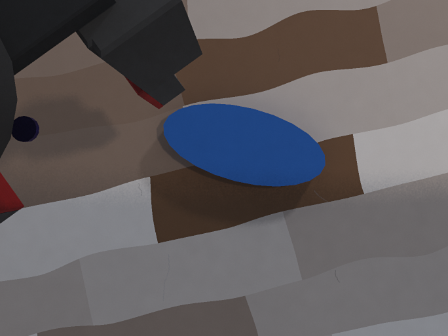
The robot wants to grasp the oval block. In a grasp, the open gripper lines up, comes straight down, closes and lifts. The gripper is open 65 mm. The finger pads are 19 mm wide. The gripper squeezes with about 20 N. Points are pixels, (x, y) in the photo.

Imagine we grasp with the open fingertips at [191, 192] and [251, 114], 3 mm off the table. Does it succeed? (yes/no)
no
